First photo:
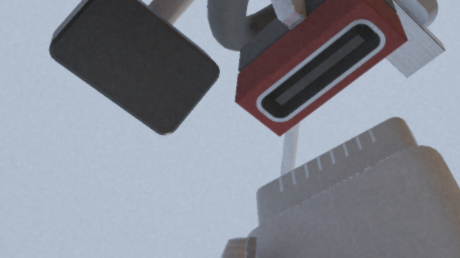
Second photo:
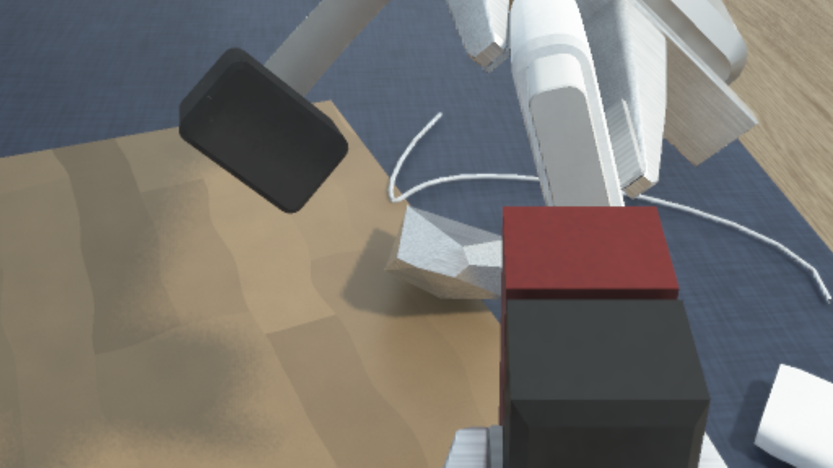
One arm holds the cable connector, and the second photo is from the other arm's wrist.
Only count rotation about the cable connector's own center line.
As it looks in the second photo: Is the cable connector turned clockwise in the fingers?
Yes
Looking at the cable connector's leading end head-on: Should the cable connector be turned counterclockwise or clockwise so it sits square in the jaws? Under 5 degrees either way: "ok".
Counterclockwise
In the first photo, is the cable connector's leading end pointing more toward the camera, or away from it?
Away
